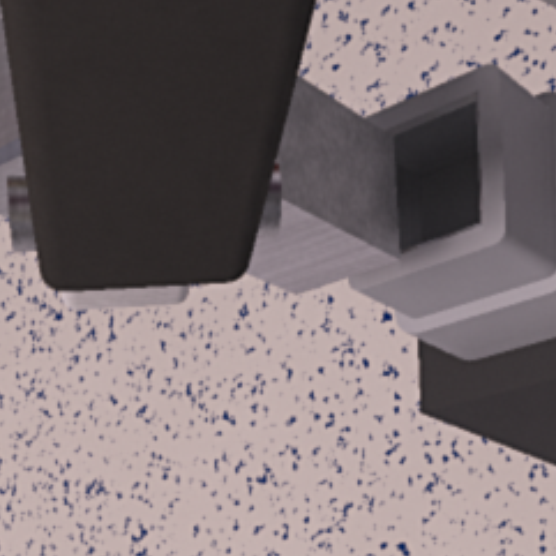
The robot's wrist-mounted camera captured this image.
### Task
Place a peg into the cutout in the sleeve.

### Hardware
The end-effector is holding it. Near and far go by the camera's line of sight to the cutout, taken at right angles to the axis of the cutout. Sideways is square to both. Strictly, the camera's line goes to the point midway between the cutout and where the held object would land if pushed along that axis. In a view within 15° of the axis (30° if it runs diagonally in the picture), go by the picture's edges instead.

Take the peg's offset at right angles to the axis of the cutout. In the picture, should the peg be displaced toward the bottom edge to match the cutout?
No
